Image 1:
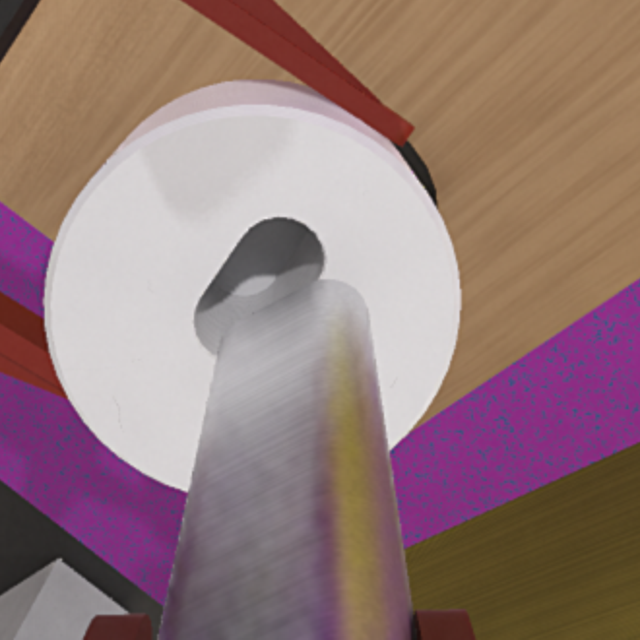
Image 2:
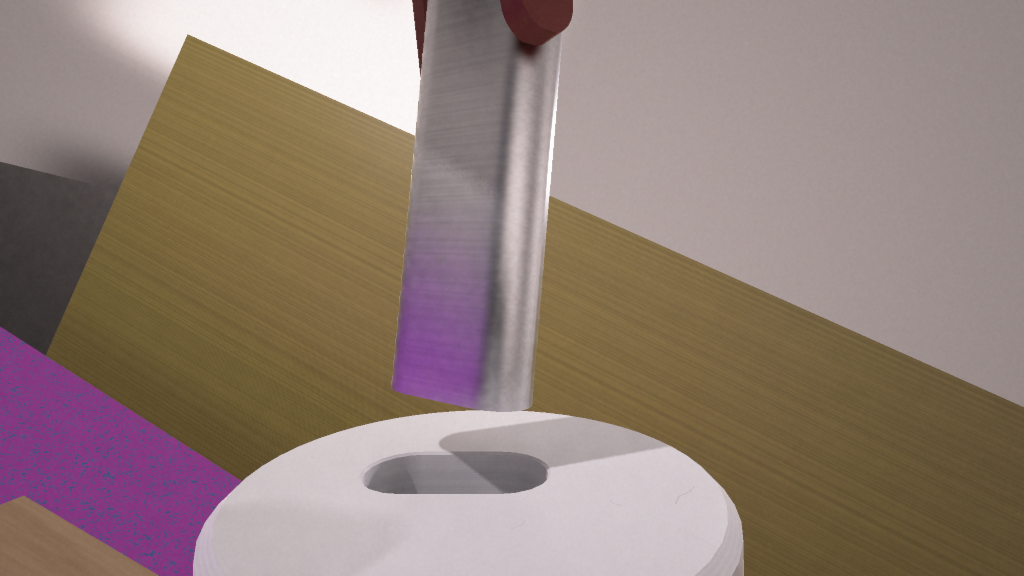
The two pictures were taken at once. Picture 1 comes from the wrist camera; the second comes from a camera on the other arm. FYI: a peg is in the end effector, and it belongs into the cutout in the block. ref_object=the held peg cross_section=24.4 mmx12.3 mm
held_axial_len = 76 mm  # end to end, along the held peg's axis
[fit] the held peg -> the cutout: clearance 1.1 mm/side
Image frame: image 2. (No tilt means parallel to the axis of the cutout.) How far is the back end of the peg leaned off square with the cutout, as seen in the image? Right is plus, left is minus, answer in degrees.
4.8°
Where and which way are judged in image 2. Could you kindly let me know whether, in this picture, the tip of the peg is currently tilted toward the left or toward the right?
The tip is tilted toward the left.
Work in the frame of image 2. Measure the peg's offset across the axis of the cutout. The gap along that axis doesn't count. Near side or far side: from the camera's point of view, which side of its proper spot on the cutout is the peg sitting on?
Far side
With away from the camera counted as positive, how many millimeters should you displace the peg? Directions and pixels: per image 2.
-6.2 mm
